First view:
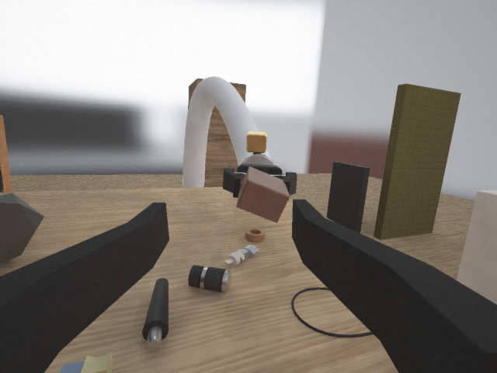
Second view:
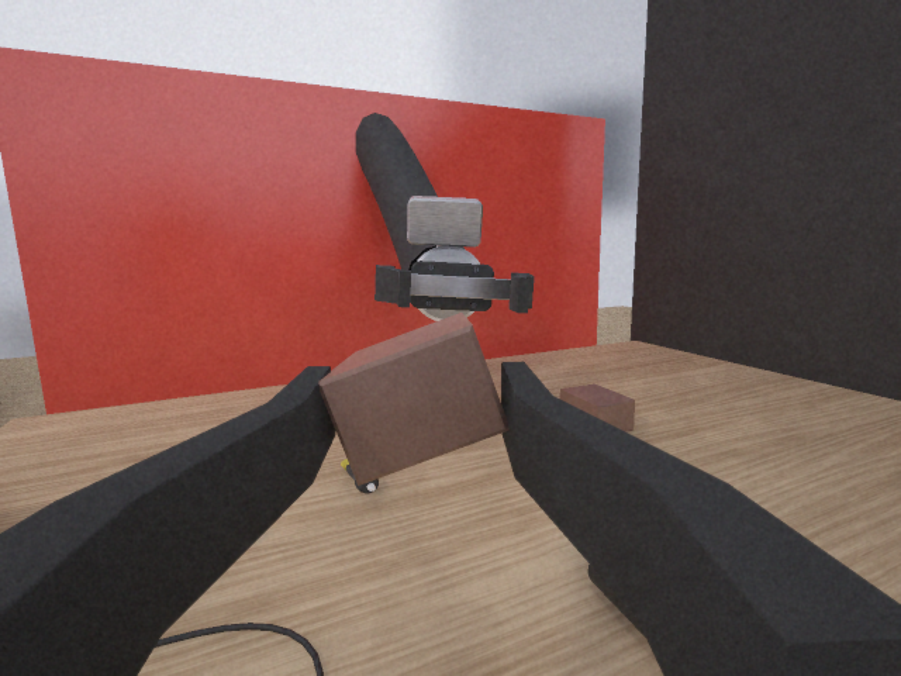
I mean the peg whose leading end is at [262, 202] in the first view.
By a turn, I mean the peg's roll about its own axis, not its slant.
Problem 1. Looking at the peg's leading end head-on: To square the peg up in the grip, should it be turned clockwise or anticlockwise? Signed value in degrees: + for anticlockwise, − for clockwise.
19
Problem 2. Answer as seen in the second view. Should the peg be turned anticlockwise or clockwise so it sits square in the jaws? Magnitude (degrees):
19 degrees clockwise
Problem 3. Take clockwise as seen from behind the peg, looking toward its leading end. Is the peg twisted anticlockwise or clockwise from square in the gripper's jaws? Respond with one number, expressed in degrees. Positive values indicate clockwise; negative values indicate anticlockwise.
-19
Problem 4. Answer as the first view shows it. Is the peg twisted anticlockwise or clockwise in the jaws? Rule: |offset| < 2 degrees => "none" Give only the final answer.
clockwise
